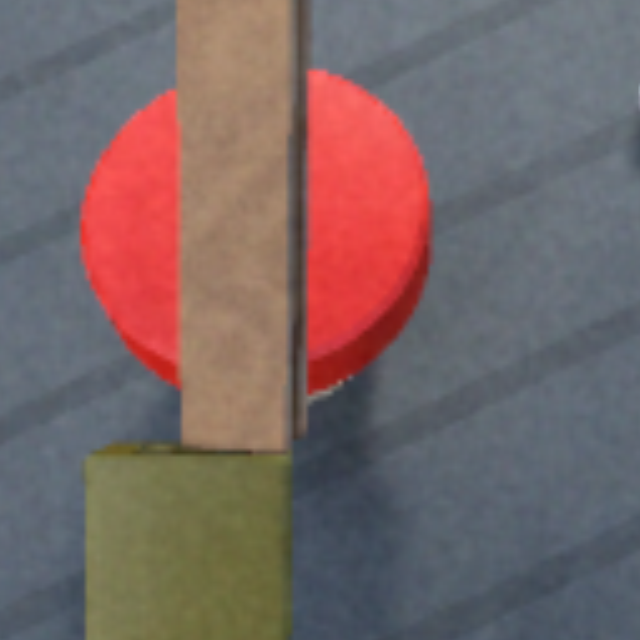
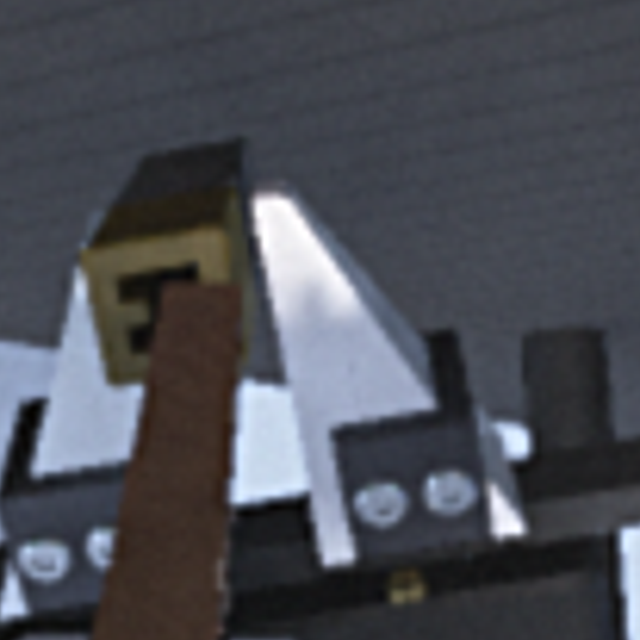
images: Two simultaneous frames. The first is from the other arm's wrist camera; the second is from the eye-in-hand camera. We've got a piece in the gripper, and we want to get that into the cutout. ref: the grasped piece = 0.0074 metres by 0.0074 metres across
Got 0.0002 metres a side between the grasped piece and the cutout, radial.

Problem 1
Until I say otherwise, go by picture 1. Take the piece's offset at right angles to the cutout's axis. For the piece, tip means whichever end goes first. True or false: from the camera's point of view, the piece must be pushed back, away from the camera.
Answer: True
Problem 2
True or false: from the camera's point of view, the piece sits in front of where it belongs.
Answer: True
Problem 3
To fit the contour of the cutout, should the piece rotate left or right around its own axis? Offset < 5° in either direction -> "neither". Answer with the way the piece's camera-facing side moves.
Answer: right
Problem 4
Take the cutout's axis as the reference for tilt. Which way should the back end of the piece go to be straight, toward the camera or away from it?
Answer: Away from the camera, by 7°.
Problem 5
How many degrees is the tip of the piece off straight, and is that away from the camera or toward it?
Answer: 7°, away from the camera
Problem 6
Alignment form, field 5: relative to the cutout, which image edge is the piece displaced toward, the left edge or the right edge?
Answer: Right edge
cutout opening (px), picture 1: x=194, y=448
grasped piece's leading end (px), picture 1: x=245, y=440
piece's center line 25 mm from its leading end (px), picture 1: x=246, y=72
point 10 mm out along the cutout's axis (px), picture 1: x=194, y=308
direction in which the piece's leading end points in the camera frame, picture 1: [-0.01, 0.97, 0.24]
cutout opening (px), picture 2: x=163, y=309
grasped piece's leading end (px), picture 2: x=204, y=319
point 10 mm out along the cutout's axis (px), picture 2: x=152, y=339
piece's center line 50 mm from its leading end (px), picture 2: x=165, y=610
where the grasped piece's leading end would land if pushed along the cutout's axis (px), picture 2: x=204, y=317
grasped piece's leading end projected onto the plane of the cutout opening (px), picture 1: x=245, y=450
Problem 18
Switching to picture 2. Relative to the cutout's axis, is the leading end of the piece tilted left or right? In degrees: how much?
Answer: left, 3°
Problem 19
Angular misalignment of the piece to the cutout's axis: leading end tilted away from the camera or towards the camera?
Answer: towards
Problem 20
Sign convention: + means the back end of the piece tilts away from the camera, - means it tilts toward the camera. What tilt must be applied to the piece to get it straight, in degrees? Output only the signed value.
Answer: -6
